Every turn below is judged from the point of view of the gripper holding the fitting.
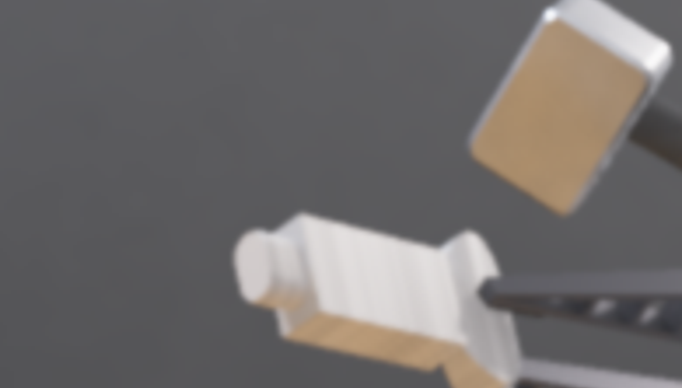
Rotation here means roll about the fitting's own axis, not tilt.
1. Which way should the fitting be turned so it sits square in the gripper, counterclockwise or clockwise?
clockwise
